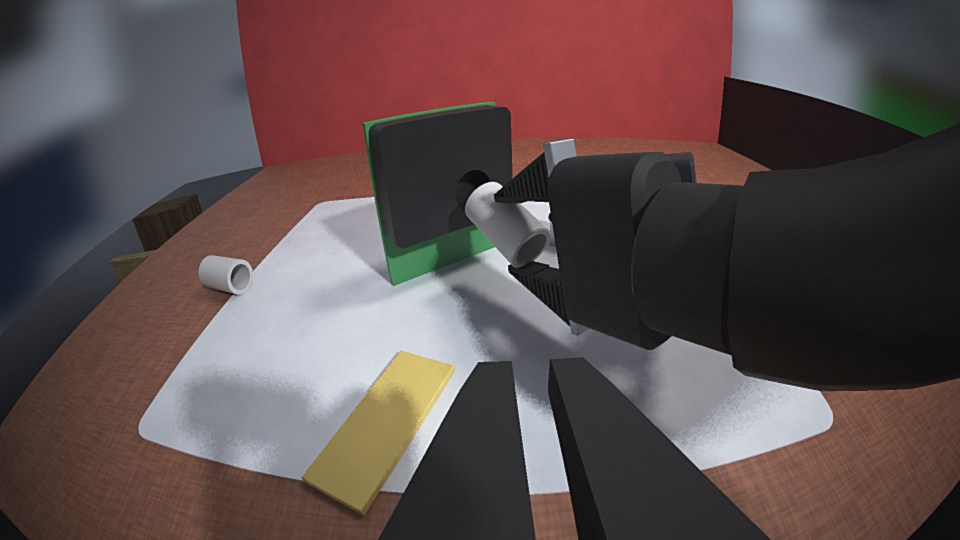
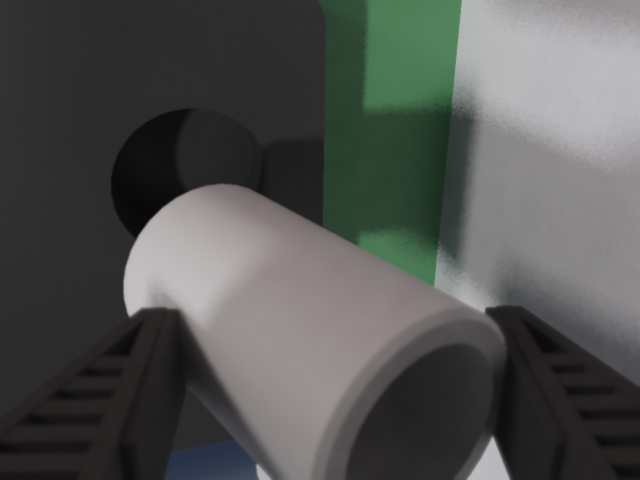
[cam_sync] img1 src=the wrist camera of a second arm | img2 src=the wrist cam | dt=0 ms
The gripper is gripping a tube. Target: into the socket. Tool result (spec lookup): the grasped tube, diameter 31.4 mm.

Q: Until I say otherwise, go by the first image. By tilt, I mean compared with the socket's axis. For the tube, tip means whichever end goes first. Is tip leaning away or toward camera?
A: toward
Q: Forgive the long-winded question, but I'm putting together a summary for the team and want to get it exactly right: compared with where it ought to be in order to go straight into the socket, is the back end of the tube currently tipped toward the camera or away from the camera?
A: Away
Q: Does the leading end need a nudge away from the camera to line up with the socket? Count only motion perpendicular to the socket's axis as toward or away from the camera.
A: Yes
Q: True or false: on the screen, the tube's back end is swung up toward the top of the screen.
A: False
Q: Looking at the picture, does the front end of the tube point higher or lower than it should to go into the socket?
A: higher
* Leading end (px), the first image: (484, 201)
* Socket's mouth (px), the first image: (473, 190)
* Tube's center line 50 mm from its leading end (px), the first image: (530, 247)
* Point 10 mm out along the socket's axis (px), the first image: (481, 194)
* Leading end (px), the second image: (212, 271)
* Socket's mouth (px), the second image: (193, 187)
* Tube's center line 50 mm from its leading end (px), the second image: (417, 430)
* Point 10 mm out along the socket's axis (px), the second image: (200, 204)
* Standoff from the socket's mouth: 24.1 mm
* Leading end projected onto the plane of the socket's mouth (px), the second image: (194, 219)
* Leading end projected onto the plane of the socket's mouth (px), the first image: (465, 192)
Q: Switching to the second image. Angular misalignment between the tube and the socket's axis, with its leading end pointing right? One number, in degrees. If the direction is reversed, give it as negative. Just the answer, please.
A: -19
